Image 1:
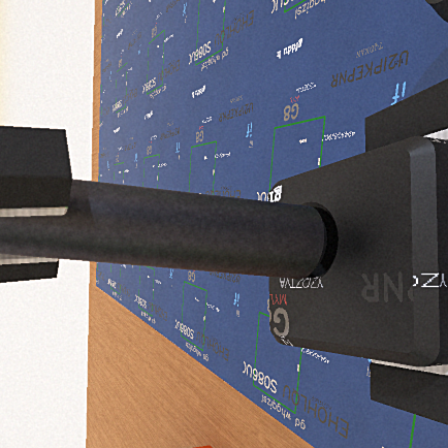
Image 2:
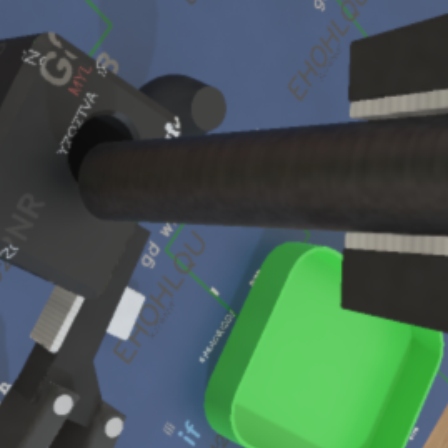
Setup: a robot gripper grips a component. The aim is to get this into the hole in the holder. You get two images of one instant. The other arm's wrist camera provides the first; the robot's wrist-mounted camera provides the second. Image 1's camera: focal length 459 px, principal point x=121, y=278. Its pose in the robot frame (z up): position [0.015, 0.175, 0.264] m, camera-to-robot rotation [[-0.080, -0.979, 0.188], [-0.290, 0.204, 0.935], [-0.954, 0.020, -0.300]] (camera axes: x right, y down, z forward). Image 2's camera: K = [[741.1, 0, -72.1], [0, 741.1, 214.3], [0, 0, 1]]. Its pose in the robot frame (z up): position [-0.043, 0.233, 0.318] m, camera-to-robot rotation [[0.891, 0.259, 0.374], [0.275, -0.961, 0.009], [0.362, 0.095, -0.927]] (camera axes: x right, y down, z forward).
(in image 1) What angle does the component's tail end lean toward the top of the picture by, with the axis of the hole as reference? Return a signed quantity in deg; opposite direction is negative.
4
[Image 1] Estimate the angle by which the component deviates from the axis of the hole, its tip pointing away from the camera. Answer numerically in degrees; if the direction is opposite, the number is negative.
-11
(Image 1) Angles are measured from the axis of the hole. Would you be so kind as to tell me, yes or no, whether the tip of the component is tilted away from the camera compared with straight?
No
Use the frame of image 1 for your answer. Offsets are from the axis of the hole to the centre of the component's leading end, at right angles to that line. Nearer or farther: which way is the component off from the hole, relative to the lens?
Nearer
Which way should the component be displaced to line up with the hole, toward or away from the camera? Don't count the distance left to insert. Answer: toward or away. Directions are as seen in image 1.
away
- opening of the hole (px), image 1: x=306, y=242
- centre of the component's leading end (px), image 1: x=310, y=243
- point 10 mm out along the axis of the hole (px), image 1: x=268, y=241
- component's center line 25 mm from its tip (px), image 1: x=190, y=231
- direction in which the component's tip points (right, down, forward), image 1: [0.98, 0.08, 0.18]
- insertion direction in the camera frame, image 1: [0.94, 0.00, 0.35]
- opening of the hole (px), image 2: x=105, y=154
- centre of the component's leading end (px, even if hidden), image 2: x=101, y=181
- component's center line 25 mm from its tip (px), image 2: x=211, y=179
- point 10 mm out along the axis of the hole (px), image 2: x=136, y=158
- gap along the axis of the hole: 4.4 mm
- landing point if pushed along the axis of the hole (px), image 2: x=88, y=179
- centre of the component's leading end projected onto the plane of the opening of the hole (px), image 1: x=327, y=244
